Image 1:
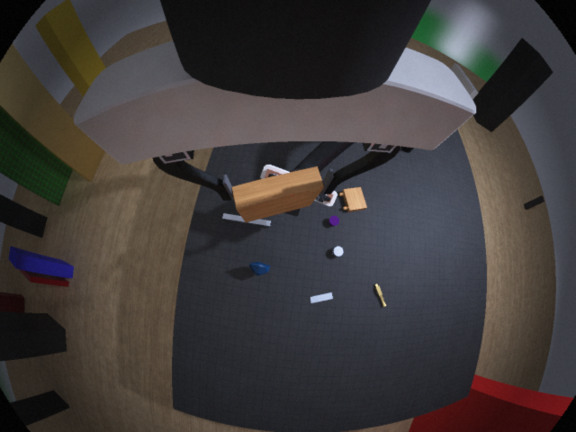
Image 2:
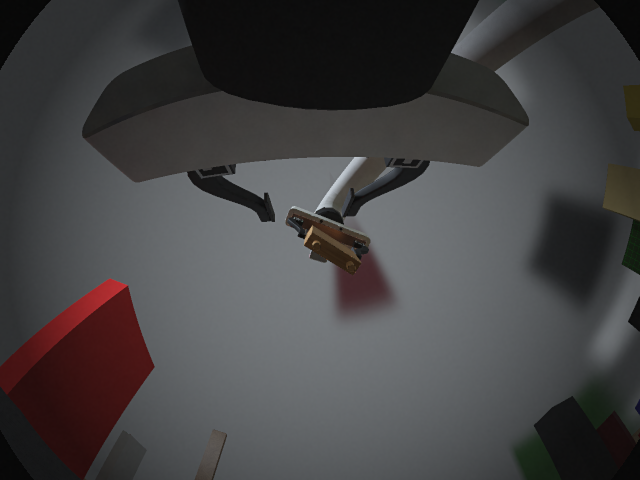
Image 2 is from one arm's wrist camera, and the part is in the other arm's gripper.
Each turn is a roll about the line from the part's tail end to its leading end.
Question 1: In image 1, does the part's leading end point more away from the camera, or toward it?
away
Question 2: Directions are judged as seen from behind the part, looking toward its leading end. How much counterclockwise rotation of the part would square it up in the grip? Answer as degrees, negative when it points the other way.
-11
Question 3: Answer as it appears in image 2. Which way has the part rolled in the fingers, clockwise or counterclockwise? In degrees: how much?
clockwise, 11°
